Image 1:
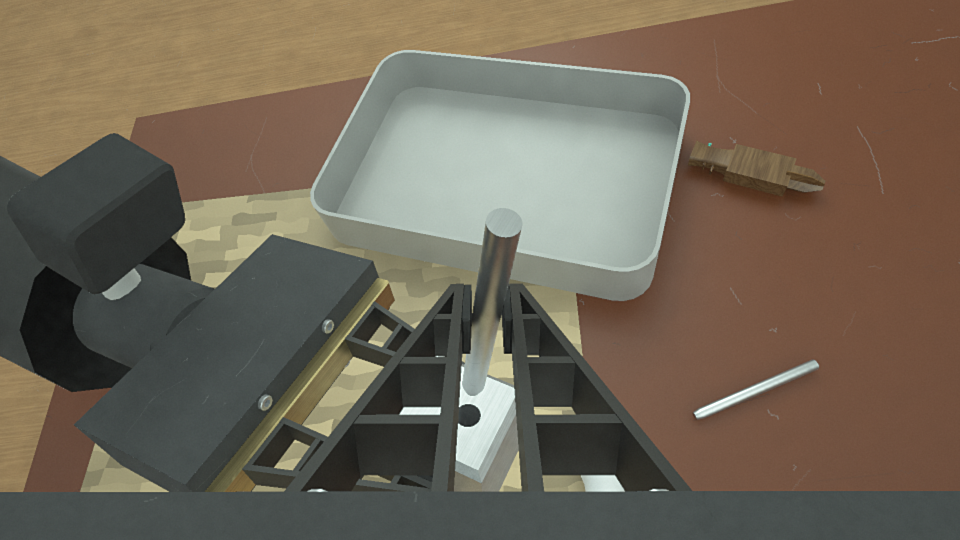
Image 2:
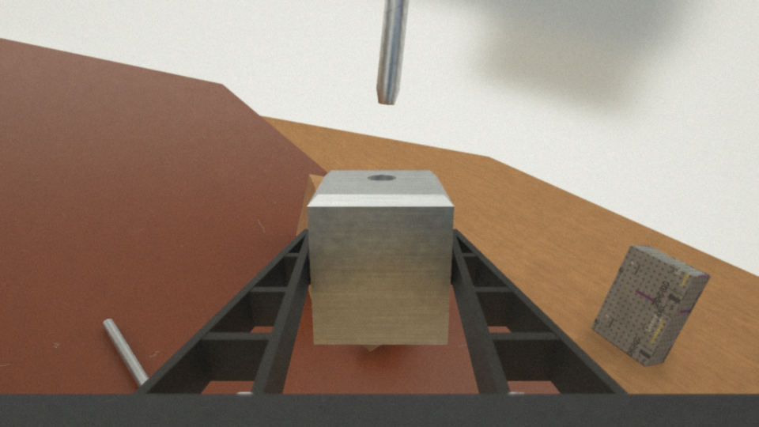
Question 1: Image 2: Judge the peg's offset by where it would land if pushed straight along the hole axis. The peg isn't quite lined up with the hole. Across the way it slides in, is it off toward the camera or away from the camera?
away

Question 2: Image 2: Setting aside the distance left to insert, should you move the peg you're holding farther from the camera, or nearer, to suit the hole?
Nearer

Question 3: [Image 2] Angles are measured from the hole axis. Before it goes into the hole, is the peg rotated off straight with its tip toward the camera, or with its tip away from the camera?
It's rotated with its tip toward the camera.

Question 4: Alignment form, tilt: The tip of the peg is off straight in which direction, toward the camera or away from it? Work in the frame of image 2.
The tip is off straight by 9° toward the camera.

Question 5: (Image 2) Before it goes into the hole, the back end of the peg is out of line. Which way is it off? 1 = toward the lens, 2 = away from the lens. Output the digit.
2

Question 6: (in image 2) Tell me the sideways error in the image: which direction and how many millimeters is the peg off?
Right, 1.1 mm

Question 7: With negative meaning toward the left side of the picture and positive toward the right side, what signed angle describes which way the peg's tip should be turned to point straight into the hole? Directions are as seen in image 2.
+6°

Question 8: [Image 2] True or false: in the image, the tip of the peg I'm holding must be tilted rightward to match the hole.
True

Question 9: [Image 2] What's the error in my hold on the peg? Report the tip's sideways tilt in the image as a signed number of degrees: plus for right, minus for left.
-6°
